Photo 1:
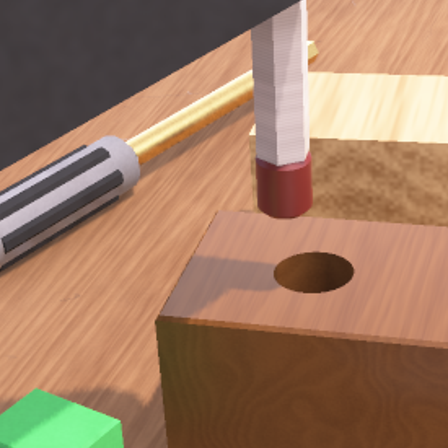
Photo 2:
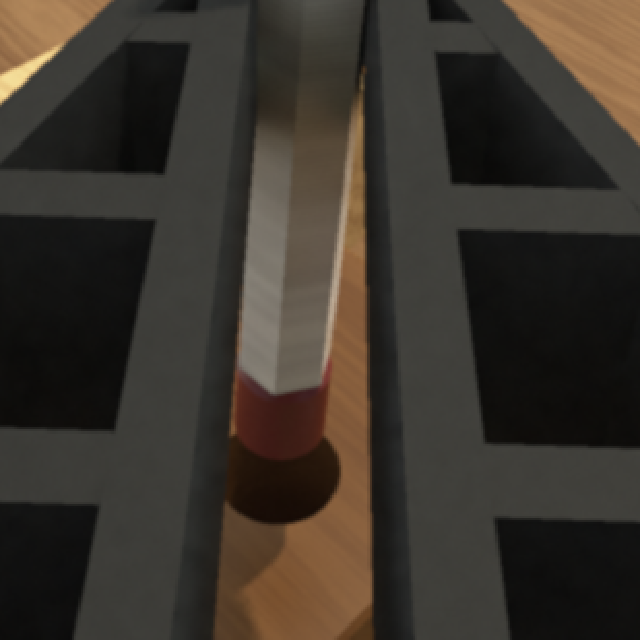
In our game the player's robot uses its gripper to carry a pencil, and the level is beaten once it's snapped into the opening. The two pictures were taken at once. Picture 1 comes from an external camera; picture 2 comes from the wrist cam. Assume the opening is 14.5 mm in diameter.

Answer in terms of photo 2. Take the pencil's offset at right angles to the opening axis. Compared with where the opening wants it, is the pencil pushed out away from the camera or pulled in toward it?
Pulled in
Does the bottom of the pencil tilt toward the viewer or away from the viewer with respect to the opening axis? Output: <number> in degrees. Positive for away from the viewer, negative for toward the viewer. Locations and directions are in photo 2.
0.4
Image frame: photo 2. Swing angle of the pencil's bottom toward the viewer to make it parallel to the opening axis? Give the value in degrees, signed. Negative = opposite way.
0.4
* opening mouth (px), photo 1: (313, 272)
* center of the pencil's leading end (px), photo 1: (285, 208)
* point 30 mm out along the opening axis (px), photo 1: (307, 120)
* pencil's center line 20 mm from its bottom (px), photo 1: (281, 104)
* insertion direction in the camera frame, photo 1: [0.08, 0.89, 0.46]
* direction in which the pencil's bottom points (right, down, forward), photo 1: [0.06, 0.87, 0.50]
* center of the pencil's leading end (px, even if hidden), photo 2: (279, 426)
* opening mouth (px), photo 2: (278, 469)
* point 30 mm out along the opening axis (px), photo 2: (281, 288)
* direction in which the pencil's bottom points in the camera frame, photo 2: [-0.07, 0.81, 0.58]
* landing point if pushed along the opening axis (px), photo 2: (278, 509)
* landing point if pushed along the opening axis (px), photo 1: (288, 281)
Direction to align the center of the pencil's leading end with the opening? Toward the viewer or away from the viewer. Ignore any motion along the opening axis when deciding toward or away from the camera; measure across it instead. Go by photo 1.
away
